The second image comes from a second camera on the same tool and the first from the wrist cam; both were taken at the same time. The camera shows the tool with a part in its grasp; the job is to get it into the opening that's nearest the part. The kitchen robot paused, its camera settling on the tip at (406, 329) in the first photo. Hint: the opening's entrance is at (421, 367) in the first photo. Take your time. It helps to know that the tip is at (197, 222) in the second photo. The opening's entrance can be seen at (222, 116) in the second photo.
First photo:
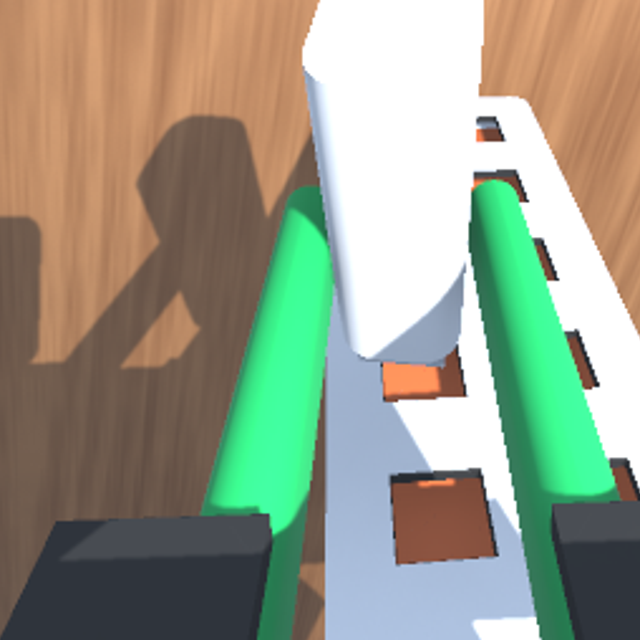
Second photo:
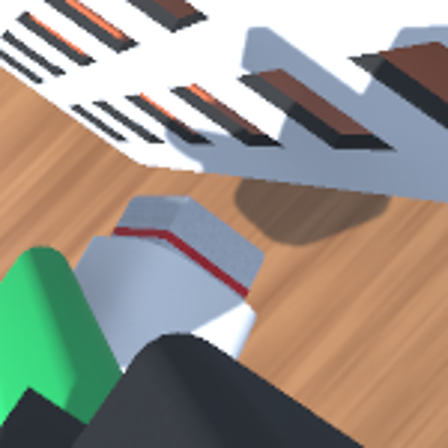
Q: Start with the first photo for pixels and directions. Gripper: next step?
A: Swing the part's back end 12 degrees away from the camera, pivoting on its tip. Turn it 11 degrees counterclockwise, as seen from its back end. Move the part 3.3 mm right and 7.4 mm away from the camera. Then push it straight in.
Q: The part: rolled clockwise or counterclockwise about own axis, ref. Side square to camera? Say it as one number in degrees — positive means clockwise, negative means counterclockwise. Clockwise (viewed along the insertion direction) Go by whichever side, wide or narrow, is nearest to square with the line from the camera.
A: +7
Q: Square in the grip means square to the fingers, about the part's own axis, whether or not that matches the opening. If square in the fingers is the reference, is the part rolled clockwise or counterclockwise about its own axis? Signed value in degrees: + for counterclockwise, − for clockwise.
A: -7
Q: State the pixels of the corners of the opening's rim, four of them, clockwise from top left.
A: (380, 342), (455, 337), (466, 395), (385, 401)
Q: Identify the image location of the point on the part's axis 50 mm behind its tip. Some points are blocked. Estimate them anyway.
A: (400, 134)
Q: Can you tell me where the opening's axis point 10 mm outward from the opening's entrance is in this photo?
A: (422, 332)
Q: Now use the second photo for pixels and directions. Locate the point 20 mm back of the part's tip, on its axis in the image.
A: (138, 337)
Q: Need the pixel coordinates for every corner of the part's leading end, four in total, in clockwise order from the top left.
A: (136, 195), (188, 195), (263, 252), (206, 247)
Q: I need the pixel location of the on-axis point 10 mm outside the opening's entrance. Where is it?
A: (189, 166)
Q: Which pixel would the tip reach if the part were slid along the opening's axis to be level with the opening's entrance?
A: (258, 130)
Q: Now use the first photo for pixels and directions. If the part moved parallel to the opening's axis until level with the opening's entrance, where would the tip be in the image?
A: (406, 395)
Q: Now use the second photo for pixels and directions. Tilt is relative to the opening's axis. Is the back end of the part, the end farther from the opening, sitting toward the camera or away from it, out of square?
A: Toward the camera
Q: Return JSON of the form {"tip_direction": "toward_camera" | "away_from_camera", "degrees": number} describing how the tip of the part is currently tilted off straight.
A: {"tip_direction": "away_from_camera", "degrees": 11}
